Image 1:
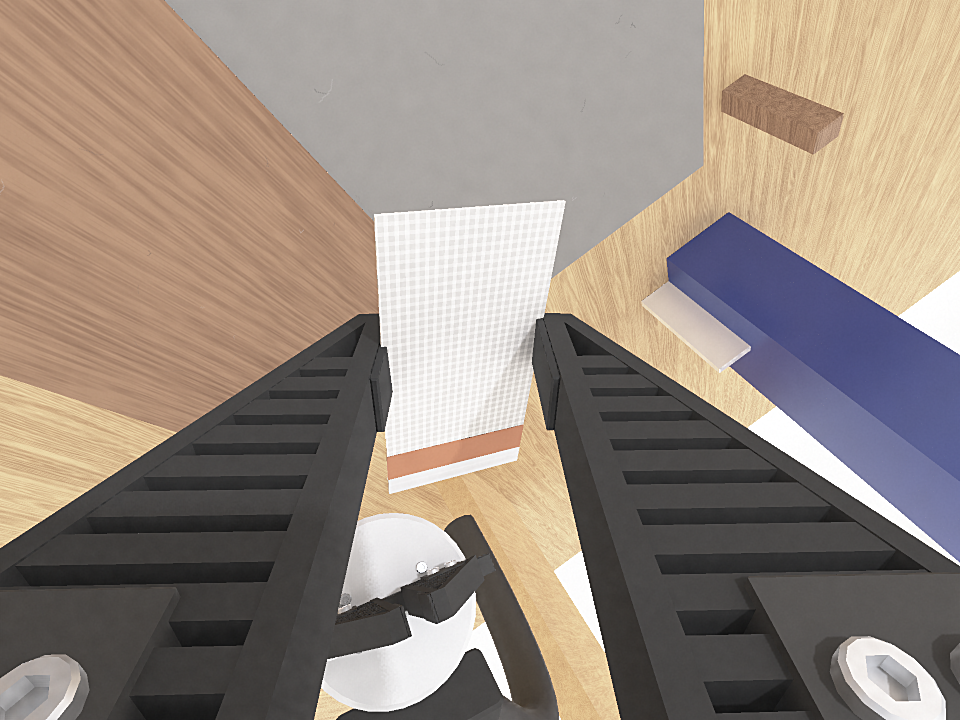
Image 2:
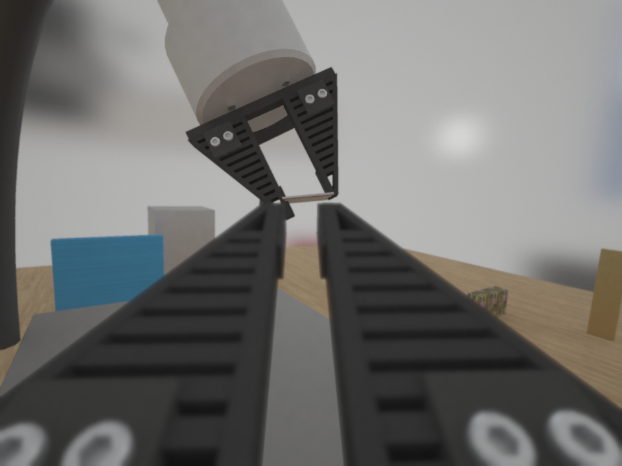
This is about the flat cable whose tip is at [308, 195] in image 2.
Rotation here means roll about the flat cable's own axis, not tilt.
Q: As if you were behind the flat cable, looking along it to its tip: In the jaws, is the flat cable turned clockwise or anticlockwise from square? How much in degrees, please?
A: 20 degrees anticlockwise

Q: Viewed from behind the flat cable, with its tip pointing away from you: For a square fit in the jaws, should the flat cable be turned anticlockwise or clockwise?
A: Clockwise

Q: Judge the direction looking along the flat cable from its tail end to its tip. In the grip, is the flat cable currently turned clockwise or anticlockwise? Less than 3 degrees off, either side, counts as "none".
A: Anticlockwise
